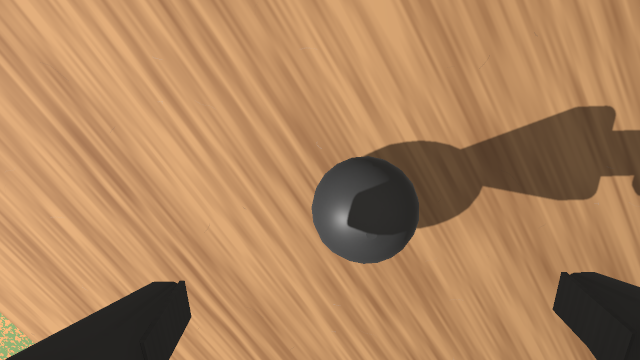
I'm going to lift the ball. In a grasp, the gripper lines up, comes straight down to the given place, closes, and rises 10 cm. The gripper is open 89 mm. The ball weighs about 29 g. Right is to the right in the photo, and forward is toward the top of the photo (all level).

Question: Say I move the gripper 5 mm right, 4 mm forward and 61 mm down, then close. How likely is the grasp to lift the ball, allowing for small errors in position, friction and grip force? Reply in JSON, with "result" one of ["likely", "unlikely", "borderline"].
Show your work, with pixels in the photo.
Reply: Open fingertips: (254, 194) and (471, 188)
Their height above the table: 25 mm
Way in: clear.
The fingers overlap it by 19 mm from their tips.
Width at the pads: 43 mm
Once gripped, the pads press on it about 15° from head-on.
Weight: about 29 g
Center of mass: (364, 209), 9 mm horizontally from the middle of where it's gripped
The pads can hold that.
Answer: {"result": "likely"}

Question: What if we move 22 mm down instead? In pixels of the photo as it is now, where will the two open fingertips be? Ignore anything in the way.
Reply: (215, 252) and (508, 245)

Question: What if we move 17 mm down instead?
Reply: (210, 260) and (516, 253)

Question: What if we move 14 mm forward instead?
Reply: (181, 248) and (569, 239)

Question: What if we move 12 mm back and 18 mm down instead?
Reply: (216, 292) and (508, 286)
